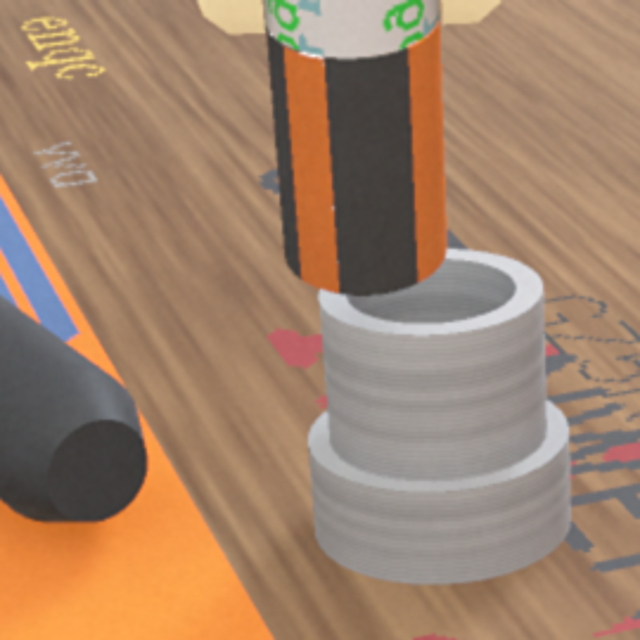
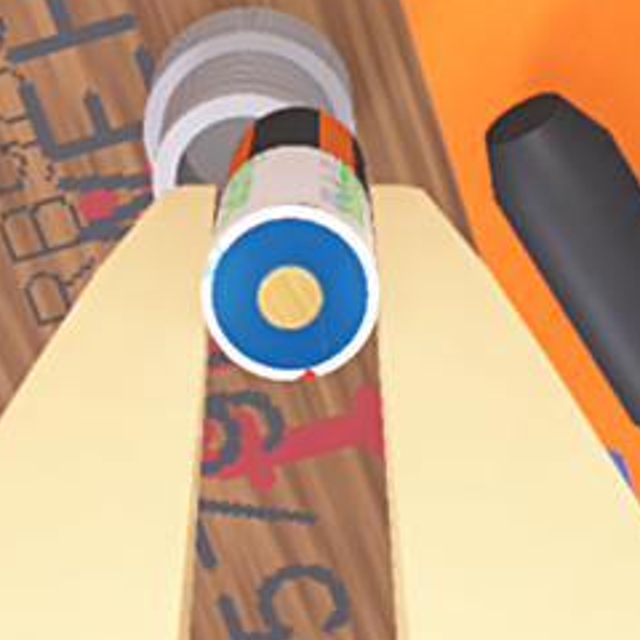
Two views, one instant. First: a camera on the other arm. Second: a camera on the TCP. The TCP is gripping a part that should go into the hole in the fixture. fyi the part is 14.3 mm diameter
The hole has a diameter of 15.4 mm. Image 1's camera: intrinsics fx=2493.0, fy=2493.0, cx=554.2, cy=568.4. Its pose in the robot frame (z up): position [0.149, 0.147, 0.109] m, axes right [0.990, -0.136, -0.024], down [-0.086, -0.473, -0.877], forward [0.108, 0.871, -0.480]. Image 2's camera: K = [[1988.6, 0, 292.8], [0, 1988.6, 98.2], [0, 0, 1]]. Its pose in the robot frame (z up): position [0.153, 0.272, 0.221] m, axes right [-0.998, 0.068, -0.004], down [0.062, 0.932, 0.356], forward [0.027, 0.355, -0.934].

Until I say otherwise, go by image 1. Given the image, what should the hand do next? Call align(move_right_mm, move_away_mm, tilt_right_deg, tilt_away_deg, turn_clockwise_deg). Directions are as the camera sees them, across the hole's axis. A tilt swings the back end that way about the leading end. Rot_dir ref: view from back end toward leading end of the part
align(5.6, 3.2, -1, 12, 0)

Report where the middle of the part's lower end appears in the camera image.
(366, 253)

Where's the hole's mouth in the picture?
(431, 290)

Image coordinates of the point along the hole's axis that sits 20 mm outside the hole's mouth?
(420, 74)

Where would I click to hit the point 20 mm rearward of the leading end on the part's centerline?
(354, 49)

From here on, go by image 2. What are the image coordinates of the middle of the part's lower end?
(297, 172)

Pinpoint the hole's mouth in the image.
(246, 182)

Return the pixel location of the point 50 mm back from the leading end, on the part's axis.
(289, 294)

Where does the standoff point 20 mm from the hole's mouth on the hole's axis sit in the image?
(240, 262)

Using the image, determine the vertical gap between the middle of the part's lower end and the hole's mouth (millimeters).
5 mm

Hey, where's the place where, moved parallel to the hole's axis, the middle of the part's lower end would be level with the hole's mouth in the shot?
(297, 154)

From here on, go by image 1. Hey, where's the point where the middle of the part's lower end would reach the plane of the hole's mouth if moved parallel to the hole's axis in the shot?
(369, 307)

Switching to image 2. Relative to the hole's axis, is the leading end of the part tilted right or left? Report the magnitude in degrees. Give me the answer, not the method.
right, 1°
